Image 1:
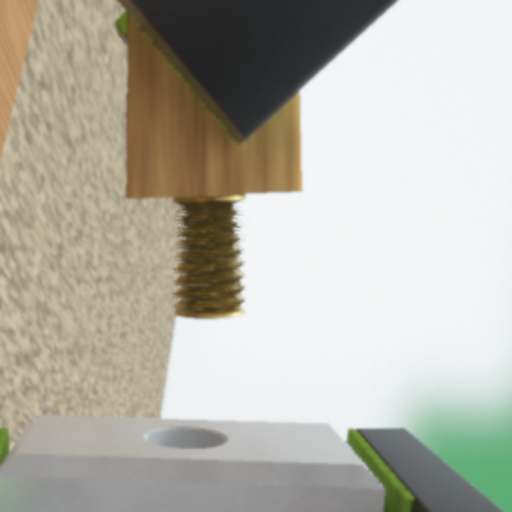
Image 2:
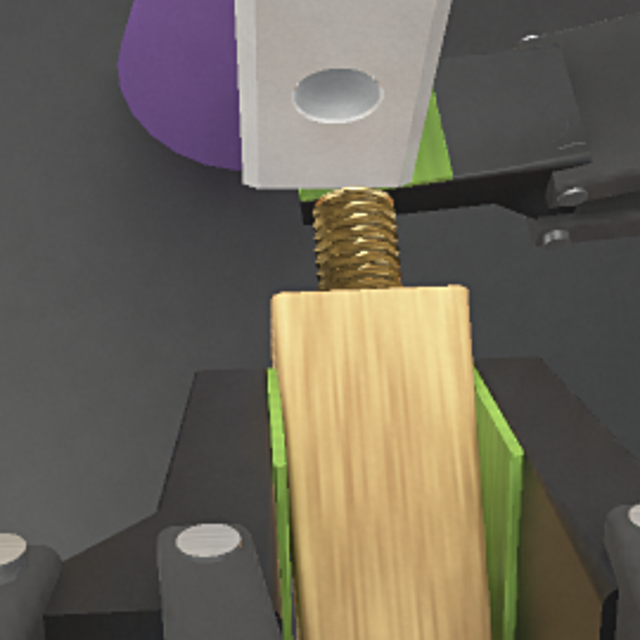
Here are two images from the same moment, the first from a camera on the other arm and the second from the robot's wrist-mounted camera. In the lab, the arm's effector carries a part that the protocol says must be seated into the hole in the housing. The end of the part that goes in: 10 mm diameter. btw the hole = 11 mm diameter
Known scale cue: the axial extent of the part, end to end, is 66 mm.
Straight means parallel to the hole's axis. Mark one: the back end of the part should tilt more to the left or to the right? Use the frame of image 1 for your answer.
right
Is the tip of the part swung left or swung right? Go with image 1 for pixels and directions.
It's swung right.
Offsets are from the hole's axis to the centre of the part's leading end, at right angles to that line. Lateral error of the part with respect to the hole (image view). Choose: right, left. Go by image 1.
Right
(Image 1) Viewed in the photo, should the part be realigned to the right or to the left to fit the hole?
Left
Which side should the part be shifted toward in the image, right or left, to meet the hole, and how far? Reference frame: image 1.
Left, 2.5 mm
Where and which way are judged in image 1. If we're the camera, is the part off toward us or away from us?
toward us
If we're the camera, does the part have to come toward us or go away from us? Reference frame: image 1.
away from us
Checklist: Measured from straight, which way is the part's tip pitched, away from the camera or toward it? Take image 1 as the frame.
The tip is pitched 2° away from the camera.
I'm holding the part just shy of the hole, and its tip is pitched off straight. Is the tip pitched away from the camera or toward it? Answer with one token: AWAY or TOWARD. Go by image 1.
AWAY
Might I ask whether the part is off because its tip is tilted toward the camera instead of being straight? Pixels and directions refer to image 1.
No
